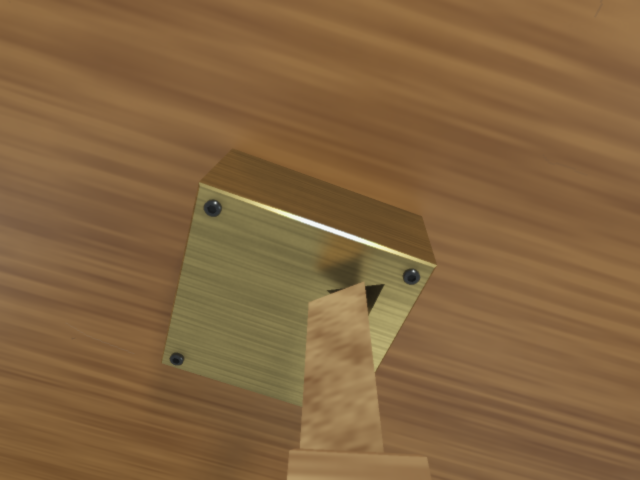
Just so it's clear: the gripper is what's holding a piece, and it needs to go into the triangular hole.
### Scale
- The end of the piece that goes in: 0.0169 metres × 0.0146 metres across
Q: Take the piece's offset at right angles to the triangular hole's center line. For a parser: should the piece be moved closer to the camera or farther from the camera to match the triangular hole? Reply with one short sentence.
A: It should be moved farther from the camera.
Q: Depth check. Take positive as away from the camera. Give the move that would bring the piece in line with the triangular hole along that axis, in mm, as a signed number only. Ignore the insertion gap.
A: +4
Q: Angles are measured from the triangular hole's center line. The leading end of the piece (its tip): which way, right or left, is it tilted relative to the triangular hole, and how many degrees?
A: Left, 4°
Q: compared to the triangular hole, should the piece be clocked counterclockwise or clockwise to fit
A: clockwise
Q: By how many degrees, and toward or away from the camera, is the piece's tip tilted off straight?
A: 5 degrees, toward the camera.
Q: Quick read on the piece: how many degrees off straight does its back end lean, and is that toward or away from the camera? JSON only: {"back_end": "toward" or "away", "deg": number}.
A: {"back_end": "away", "deg": 5}
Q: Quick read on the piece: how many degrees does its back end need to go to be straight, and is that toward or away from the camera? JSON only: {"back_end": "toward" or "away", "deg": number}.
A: {"back_end": "toward", "deg": 5}
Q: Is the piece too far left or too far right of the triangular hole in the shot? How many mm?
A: Left, 4 mm
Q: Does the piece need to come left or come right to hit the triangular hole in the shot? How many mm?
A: Right, 4 mm
